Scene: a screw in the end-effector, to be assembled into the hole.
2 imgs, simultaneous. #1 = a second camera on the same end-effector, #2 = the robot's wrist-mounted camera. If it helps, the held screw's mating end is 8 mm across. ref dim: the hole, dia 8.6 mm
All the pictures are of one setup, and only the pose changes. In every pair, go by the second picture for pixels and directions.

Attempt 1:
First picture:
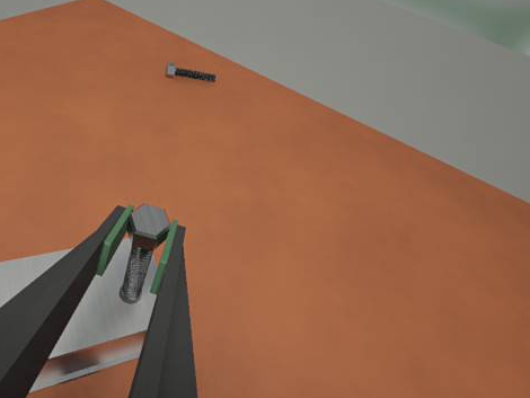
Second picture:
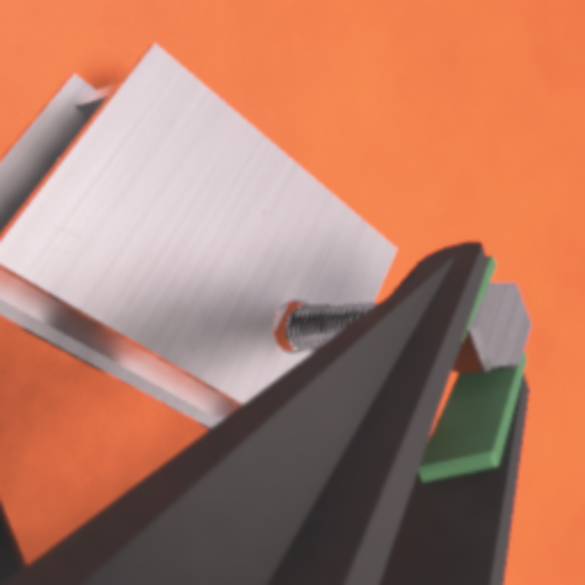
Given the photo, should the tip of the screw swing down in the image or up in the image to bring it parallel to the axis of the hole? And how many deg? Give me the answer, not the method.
0°
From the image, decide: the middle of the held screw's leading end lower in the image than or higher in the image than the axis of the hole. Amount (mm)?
0 mm

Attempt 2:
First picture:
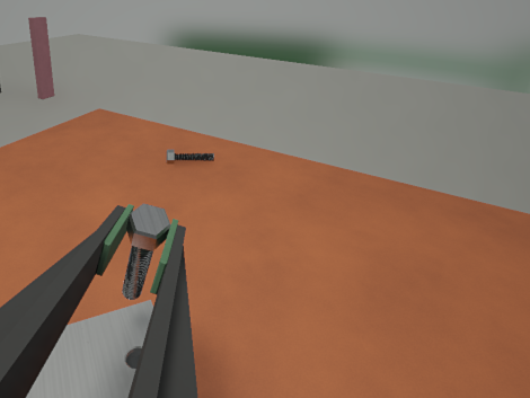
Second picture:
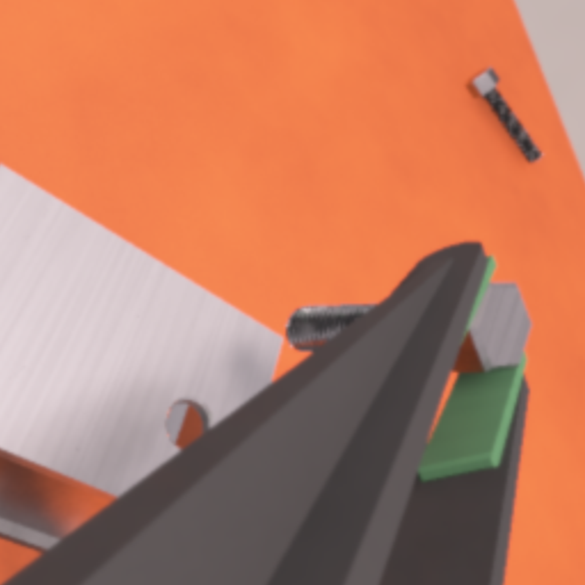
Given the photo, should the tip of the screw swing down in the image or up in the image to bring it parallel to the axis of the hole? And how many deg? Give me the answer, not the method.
16° down
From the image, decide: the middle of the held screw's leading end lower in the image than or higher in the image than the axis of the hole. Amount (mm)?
7 mm higher

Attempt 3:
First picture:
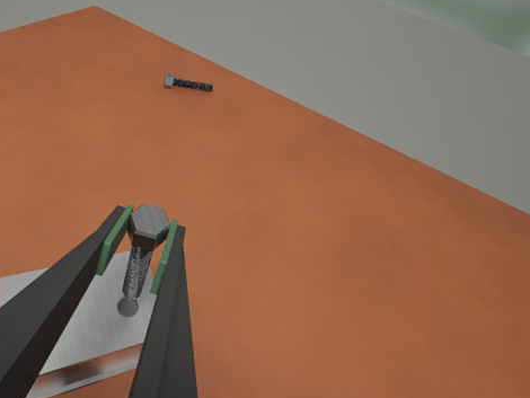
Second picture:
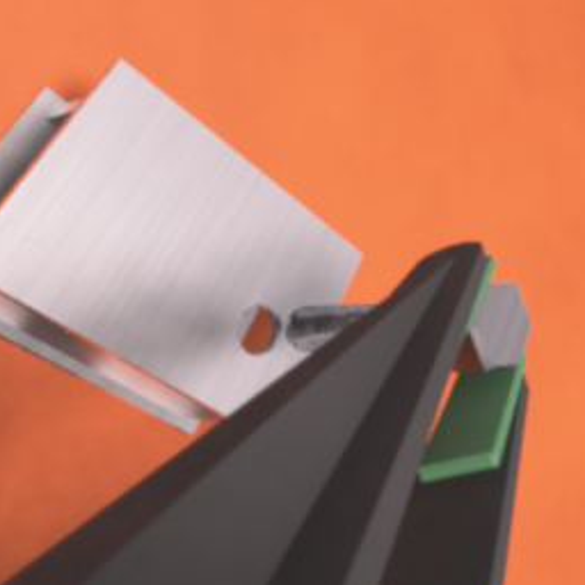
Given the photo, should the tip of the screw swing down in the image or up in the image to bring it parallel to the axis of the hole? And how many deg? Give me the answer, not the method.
0°
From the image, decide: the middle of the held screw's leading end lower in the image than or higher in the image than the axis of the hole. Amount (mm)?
0 mm

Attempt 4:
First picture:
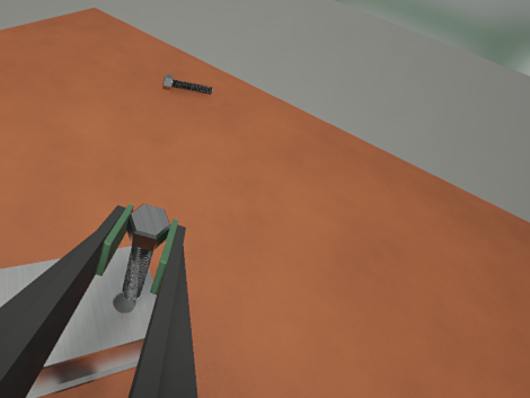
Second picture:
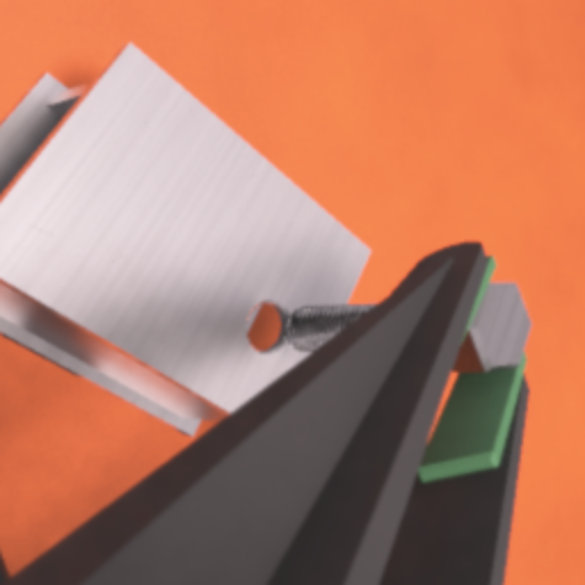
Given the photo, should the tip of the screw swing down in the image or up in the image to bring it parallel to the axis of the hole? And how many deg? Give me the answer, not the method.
0°
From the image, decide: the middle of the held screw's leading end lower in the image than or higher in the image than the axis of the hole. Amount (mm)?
0 mm

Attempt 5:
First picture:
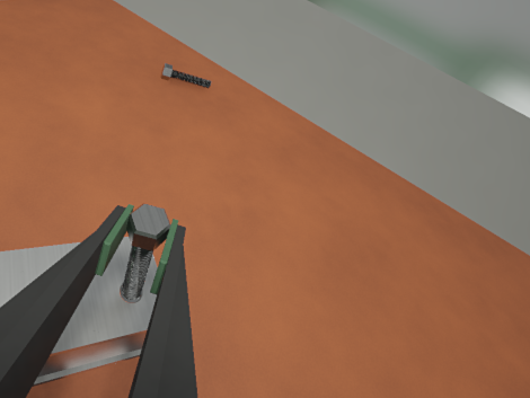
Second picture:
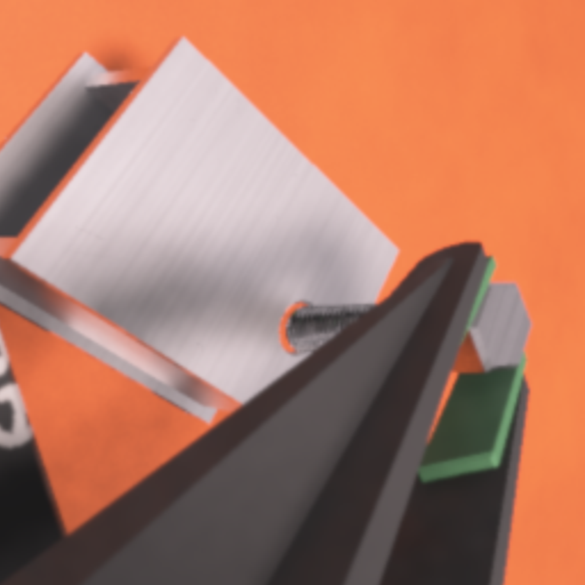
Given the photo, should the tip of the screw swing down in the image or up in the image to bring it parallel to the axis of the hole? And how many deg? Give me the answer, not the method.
5° up
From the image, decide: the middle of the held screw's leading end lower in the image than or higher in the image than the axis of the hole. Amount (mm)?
0 mm
